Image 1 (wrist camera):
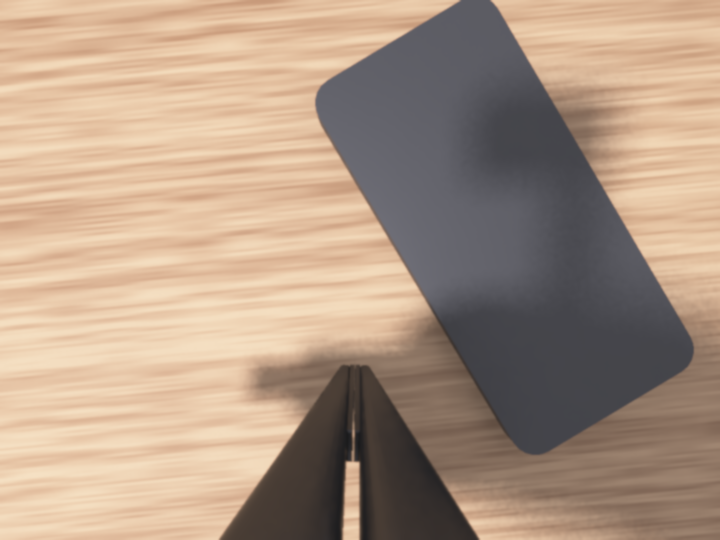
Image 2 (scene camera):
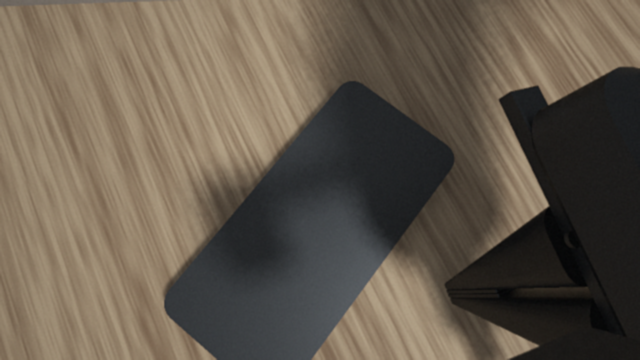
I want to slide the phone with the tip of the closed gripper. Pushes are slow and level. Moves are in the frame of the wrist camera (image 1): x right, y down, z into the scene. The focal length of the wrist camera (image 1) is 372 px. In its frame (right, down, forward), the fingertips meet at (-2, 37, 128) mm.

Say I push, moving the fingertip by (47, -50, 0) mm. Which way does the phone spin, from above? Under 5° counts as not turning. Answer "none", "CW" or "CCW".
none

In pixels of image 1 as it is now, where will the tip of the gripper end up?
(491, 233)

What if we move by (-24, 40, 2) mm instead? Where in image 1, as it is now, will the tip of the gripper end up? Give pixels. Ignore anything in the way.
(286, 488)
